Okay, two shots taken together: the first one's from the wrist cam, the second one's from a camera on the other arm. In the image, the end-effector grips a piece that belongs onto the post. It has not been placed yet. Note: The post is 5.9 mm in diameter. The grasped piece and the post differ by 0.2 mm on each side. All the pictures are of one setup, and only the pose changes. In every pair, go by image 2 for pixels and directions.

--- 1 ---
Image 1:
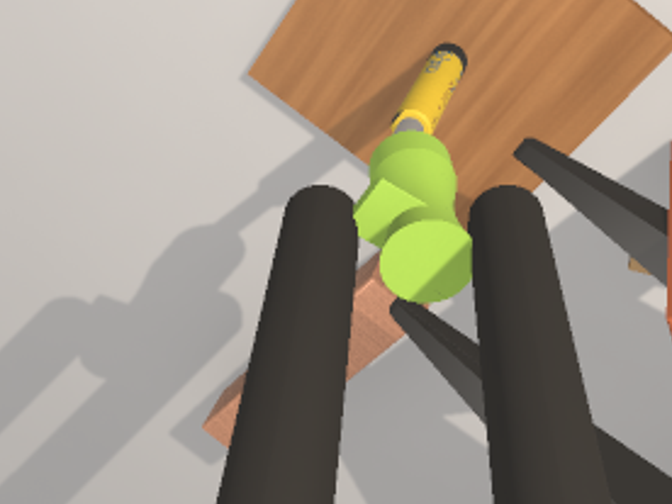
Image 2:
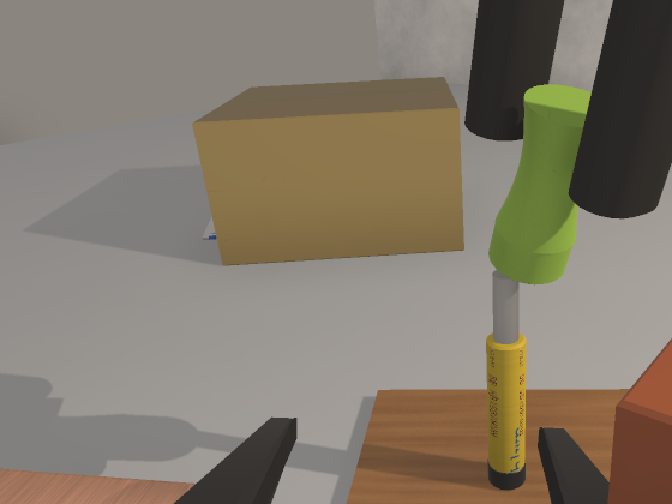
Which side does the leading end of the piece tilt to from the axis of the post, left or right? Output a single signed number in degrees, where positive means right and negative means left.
-12
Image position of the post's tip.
[505, 273]

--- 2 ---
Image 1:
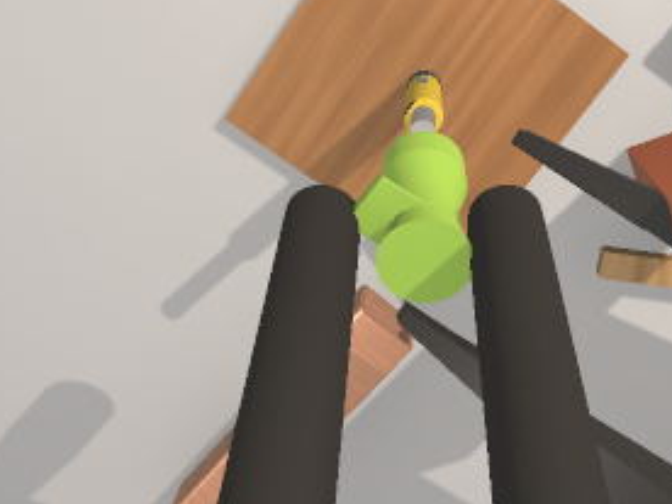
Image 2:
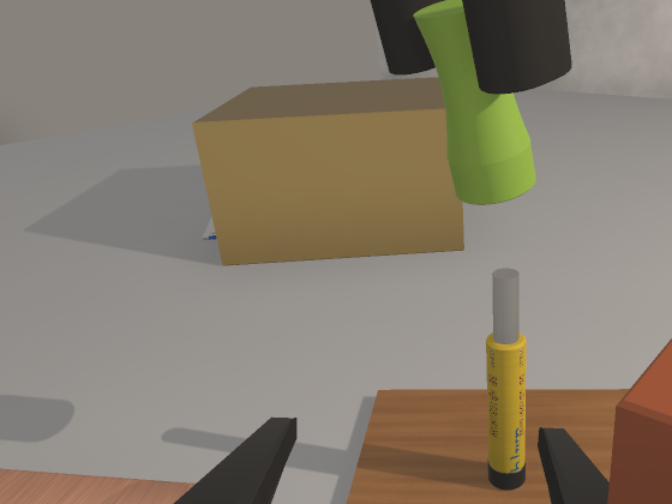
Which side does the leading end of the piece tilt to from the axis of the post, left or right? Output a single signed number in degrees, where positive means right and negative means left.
9
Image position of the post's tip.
[505, 273]

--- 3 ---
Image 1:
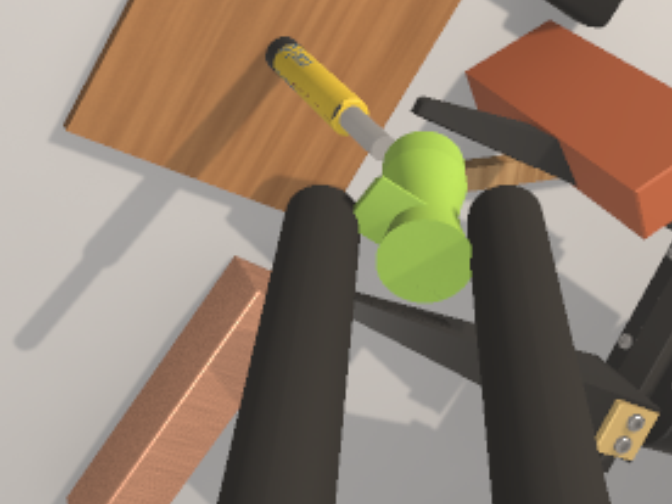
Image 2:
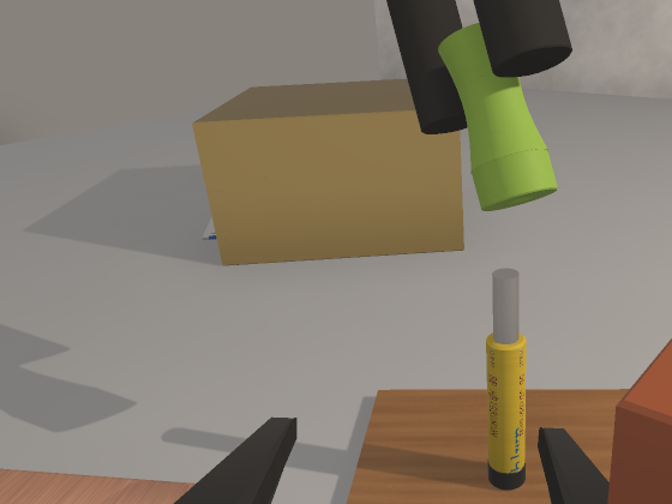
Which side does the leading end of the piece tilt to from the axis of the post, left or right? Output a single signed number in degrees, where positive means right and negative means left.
15
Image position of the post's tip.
[505, 273]
